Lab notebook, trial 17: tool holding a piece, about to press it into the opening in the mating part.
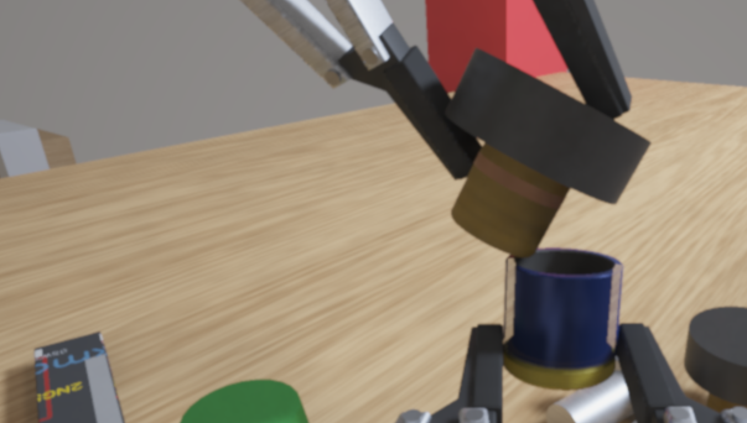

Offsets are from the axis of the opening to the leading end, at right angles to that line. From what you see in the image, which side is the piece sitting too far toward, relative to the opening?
The left
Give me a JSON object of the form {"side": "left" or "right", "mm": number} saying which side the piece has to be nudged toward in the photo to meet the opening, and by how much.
{"side": "right", "mm": 22.7}
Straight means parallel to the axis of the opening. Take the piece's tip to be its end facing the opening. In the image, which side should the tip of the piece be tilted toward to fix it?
Right
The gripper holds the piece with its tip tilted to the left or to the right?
The tip is tilted to the left.
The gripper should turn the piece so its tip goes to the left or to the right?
So the tip goes to the right.
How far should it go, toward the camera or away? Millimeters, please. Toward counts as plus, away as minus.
+5.3 mm
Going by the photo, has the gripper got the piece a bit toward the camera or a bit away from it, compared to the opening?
A bit away from the camera, 5.3 mm.
